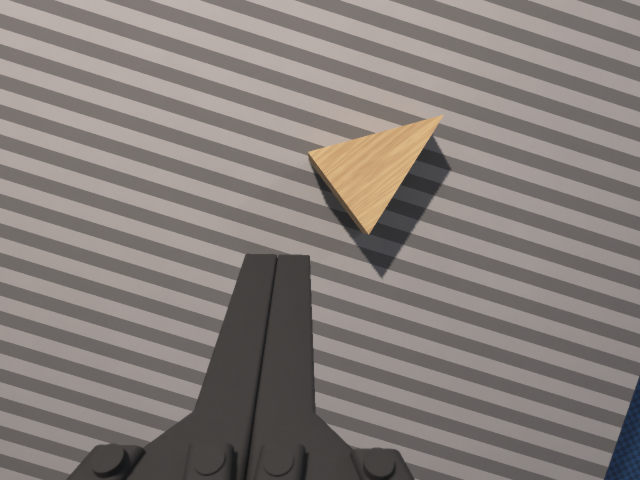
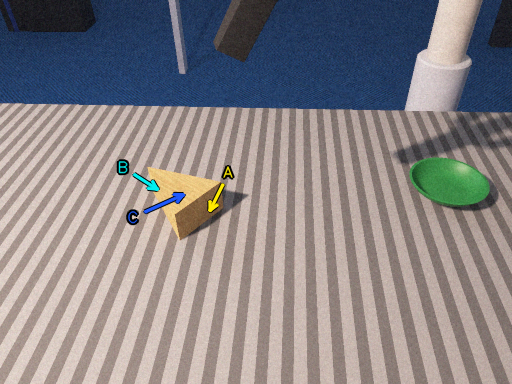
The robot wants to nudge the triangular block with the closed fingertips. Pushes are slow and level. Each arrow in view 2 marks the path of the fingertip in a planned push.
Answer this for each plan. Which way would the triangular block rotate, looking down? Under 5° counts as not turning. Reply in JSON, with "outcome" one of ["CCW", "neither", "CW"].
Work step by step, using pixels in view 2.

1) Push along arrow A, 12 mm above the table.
Center of mass: (182, 199)
Path: (222, 184) to (210, 210)
Looking along the push, its line passes 32 mm left of the center of mass.
Pushing on the left turns it clockwise.
Answer: {"outcome": "CW"}
